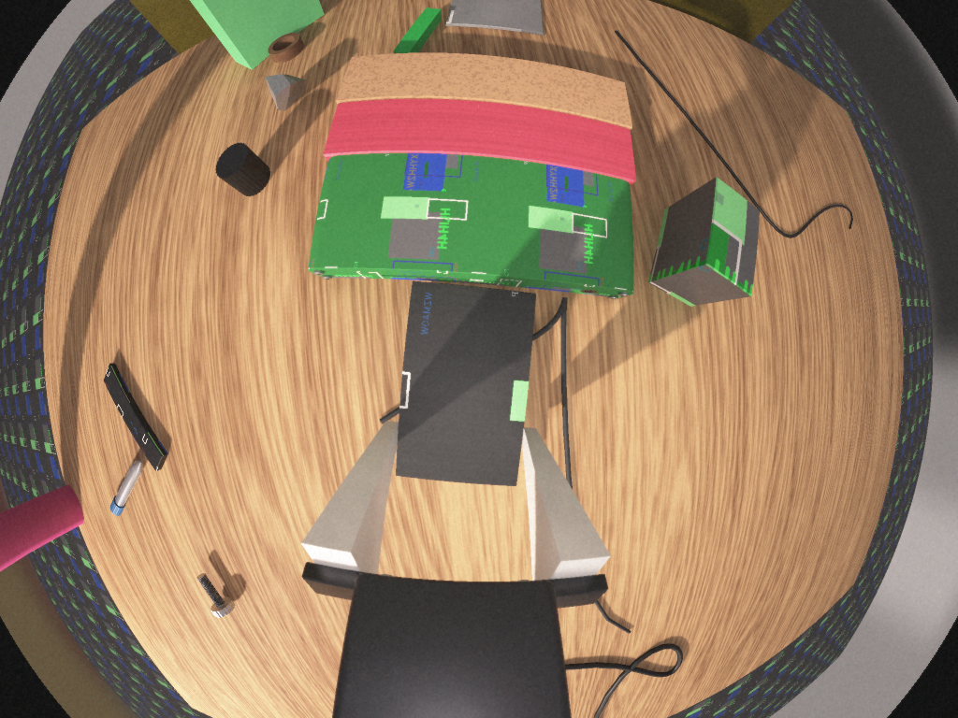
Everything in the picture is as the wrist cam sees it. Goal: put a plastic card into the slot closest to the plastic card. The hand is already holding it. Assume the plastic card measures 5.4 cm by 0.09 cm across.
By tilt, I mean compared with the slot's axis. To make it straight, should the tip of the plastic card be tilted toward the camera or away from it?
The tip should be tilted 2° toward the camera.
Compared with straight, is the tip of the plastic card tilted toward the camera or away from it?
The tip is tilted 2° away from the camera.
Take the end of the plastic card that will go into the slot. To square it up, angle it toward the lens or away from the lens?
Toward the lens
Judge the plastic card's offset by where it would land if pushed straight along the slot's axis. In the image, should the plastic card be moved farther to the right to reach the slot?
No
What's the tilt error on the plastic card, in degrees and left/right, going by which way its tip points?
2° right
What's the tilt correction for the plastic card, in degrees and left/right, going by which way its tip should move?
2° left
